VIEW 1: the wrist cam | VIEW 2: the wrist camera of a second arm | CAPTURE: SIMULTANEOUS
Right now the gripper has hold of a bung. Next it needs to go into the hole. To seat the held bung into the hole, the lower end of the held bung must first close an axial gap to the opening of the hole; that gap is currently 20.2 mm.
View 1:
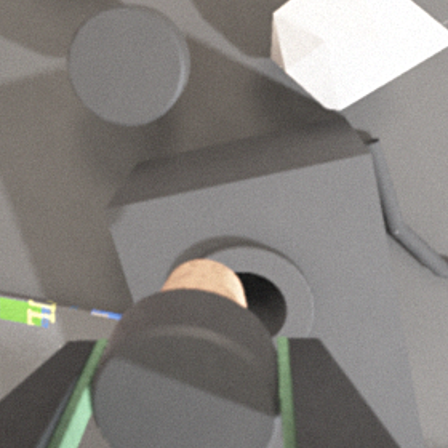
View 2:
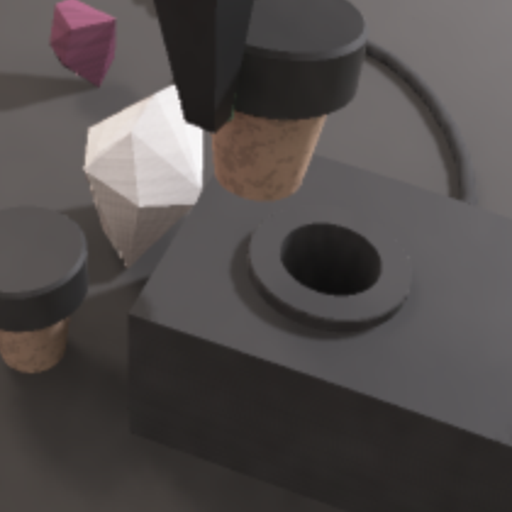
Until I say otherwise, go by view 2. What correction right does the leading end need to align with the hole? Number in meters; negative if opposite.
0.0181

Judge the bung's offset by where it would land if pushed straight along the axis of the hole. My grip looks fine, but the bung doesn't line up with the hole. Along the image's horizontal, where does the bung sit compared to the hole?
To the left of it.

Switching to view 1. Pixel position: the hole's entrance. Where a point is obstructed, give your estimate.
(244, 309)

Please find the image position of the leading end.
(203, 294)

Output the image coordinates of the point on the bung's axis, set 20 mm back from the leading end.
(194, 350)

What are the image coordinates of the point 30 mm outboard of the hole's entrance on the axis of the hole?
(241, 387)

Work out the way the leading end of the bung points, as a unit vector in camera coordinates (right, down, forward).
[0.11, -0.29, 0.95]

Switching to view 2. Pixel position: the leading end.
(258, 173)

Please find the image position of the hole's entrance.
(331, 257)

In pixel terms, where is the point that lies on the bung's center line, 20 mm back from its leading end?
(269, 88)

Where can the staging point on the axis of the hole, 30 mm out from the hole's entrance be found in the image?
(358, 146)

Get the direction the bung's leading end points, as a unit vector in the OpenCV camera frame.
[-0.02, 0.59, 0.81]

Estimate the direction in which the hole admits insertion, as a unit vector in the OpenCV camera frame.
[-0.02, 0.59, 0.81]

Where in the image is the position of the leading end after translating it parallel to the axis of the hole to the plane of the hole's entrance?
(247, 246)

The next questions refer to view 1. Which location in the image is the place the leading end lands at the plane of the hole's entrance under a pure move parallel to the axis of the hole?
(211, 254)
